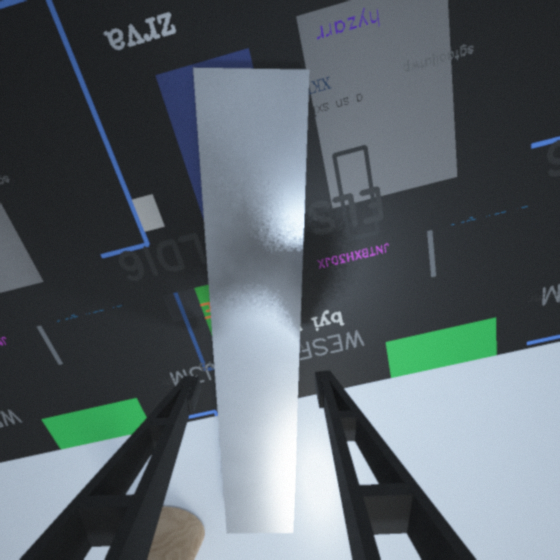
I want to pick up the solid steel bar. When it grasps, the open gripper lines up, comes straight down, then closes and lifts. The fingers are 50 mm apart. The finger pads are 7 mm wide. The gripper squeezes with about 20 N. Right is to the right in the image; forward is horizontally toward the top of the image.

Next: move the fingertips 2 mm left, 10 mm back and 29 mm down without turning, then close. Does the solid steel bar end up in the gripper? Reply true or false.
true

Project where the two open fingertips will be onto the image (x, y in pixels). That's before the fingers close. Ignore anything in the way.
[209, 362] and [302, 358]

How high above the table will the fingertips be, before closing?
9 mm
